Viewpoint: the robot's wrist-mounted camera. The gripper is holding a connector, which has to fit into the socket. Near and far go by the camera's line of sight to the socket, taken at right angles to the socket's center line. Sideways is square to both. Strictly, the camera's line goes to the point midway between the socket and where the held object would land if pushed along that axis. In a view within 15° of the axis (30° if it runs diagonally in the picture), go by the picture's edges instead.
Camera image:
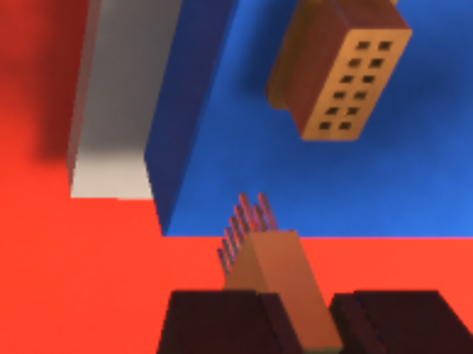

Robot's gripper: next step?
Tilt the connector's rear end 4 degrees closer to the camera, pivoting on its tip. Shift the connector 19 mm right and 15 mm closer to the camera. Then push it straight in.

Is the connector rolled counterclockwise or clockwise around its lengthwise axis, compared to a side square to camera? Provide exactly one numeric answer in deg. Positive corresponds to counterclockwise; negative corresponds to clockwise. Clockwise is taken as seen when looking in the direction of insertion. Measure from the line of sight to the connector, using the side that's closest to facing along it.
-25
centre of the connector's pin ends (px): (238, 223)
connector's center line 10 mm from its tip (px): (260, 285)
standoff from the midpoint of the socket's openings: 3 mm
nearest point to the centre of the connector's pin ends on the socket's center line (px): (361, 103)
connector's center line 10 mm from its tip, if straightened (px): (258, 282)
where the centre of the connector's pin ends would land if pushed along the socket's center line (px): (234, 208)
